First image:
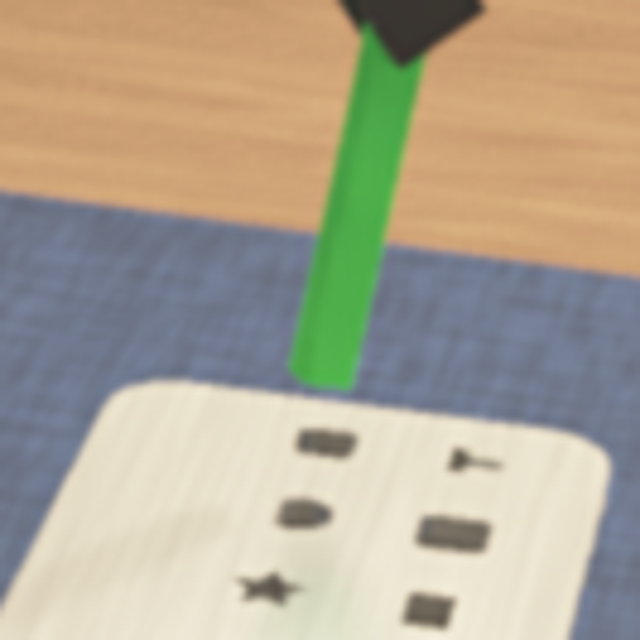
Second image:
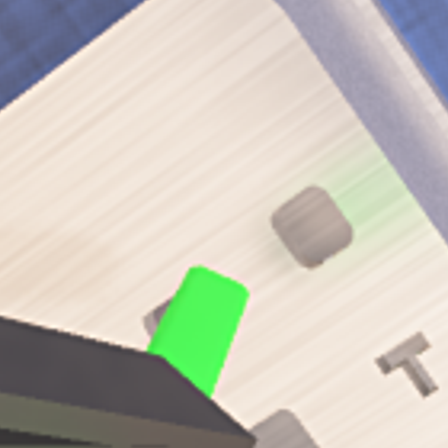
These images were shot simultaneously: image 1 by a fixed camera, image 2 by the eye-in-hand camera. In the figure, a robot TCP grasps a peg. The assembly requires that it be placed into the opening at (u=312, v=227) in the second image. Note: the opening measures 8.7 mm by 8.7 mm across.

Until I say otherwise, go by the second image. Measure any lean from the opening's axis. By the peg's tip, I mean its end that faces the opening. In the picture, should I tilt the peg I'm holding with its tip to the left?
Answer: No

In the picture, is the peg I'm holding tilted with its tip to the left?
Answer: Yes

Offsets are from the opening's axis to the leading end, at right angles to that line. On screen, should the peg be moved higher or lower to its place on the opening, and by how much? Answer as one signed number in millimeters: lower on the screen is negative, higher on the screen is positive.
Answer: +5.6 mm

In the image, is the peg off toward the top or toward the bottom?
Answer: Bottom

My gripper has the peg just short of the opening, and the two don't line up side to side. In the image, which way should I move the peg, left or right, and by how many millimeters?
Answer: Right, 8.3 mm

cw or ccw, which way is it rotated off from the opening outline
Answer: ccw

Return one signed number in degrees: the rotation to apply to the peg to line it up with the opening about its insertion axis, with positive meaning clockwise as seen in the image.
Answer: 28
